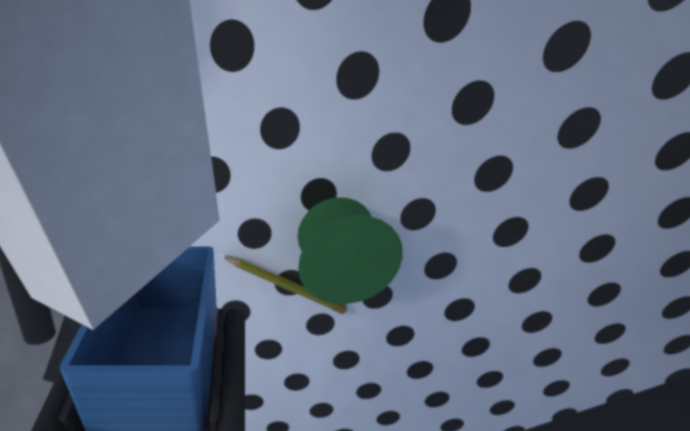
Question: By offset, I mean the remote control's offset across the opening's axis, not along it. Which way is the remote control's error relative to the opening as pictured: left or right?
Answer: Left
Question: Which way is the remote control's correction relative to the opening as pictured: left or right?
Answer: Right
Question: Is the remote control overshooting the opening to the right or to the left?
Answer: left
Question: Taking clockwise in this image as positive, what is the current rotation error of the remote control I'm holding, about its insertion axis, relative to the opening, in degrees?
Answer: +32°
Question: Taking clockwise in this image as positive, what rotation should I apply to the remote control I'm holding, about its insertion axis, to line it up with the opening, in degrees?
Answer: -32°
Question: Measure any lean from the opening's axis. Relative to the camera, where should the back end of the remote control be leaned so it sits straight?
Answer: Away from the camera
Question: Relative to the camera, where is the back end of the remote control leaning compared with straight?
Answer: Toward the camera
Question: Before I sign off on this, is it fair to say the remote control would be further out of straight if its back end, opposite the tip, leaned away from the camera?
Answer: No
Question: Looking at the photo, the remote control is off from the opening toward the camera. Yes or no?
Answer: Yes
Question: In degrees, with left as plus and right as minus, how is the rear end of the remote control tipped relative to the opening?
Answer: +6°
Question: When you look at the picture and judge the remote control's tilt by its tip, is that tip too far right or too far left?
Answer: The tip is too far right.
